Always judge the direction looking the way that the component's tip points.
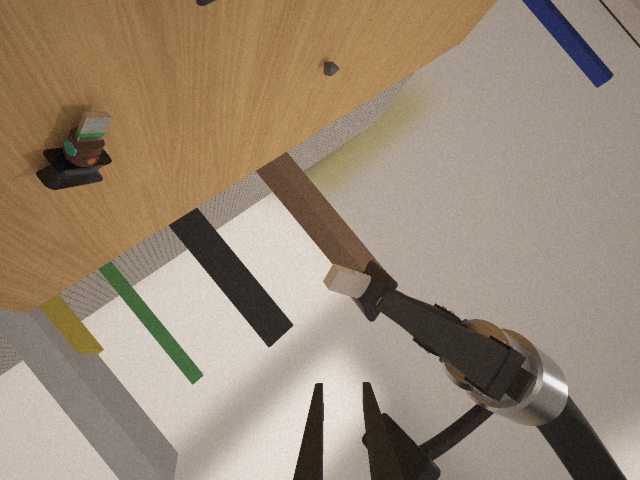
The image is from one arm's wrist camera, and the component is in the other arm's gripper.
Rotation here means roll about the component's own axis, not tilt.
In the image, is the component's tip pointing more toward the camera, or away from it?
toward

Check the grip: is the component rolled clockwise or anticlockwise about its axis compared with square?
anticlockwise
